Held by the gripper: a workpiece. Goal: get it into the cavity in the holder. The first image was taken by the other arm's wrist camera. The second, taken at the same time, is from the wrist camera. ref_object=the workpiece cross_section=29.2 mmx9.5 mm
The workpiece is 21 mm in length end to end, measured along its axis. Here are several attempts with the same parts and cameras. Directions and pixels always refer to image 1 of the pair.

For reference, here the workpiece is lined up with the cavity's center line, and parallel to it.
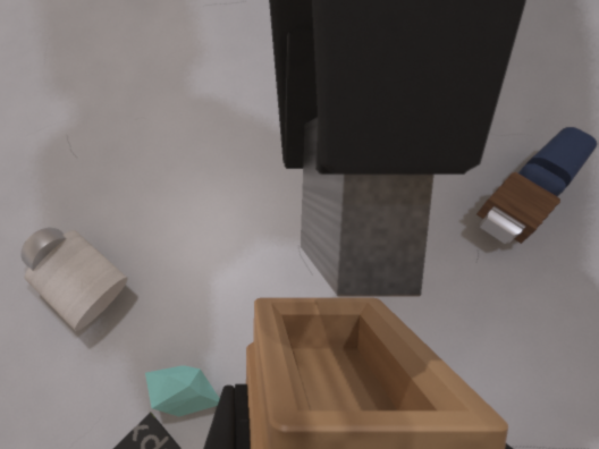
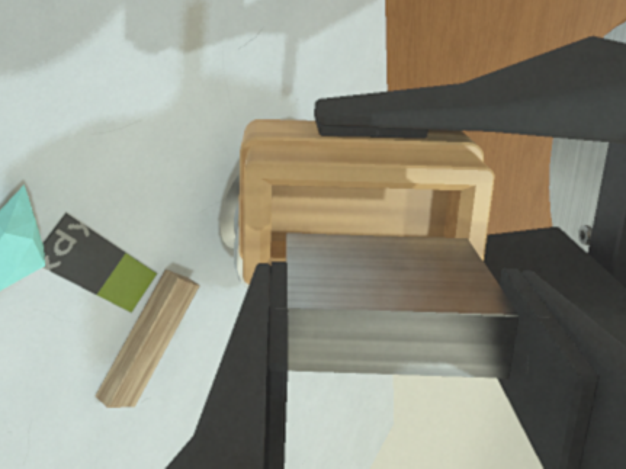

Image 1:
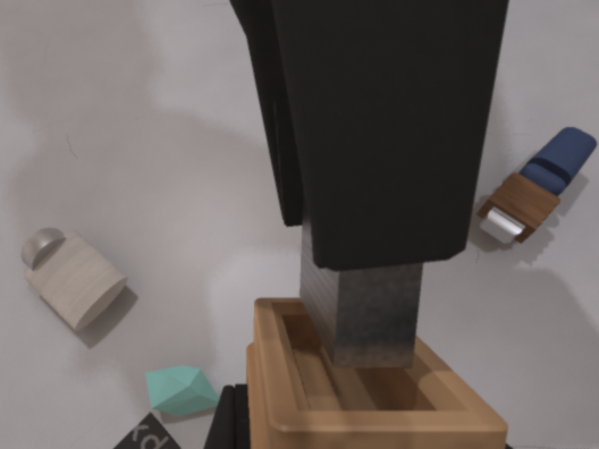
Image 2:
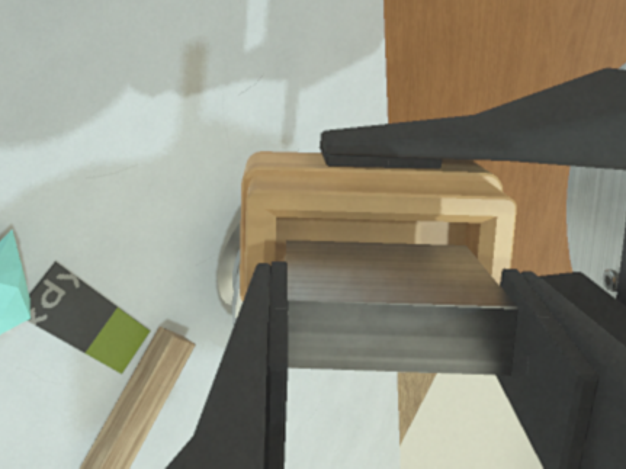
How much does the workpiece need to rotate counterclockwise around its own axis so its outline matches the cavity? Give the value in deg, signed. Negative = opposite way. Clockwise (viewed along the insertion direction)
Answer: 0.0
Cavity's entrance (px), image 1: (342, 341)

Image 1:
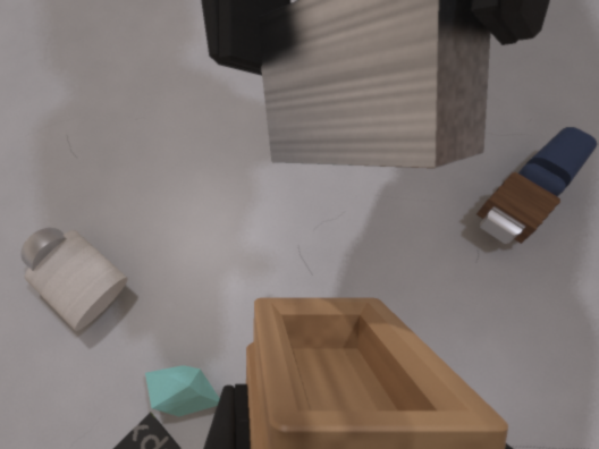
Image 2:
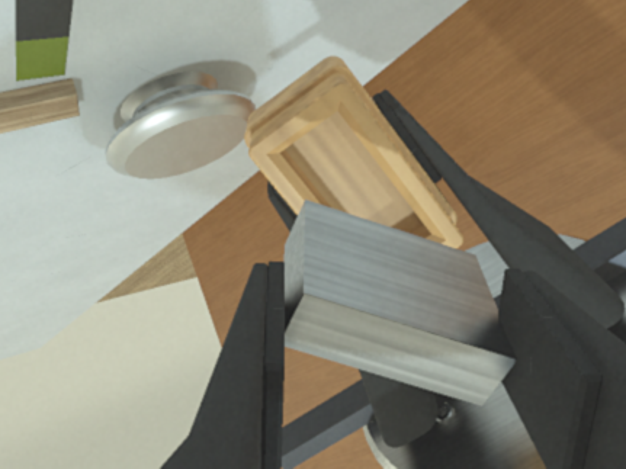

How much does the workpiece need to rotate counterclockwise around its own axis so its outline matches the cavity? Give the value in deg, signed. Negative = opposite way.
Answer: -33.0
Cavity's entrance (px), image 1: (342, 341)
